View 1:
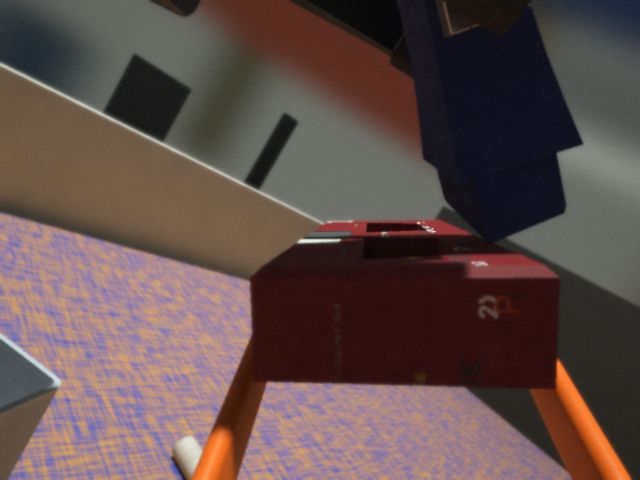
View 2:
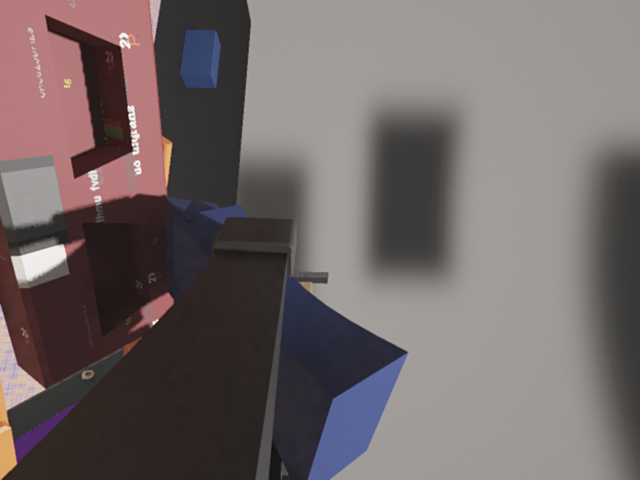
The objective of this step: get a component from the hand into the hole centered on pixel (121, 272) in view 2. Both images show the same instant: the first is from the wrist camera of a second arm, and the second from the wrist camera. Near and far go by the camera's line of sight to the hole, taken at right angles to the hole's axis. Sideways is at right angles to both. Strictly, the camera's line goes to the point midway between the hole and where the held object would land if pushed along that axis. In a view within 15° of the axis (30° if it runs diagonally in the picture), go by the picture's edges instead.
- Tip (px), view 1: (500, 210)
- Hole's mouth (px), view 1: (405, 245)
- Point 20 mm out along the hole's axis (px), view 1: (404, 133)
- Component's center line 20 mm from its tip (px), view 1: (476, 105)
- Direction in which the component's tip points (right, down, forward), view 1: [0.32, 0.91, 0.26]
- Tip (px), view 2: (188, 239)
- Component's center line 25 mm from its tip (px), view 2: (231, 289)
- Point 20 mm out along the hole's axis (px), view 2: (170, 296)
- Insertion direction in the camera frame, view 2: [-0.84, -0.25, 0.48]
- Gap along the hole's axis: 5.8 mm
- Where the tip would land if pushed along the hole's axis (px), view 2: (175, 234)
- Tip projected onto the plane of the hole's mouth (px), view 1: (499, 241)
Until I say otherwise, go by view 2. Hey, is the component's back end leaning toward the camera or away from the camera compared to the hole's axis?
Toward
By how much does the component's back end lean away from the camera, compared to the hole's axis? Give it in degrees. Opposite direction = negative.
-6
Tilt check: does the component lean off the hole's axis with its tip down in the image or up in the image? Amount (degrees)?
19 deg up
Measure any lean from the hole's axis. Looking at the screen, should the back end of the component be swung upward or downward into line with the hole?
upward
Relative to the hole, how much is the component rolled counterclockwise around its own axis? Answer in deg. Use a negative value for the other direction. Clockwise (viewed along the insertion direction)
+2
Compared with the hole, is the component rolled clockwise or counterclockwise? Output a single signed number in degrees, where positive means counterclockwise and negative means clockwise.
+2
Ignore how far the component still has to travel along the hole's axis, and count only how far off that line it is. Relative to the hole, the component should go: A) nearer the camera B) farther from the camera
A
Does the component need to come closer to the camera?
Yes.
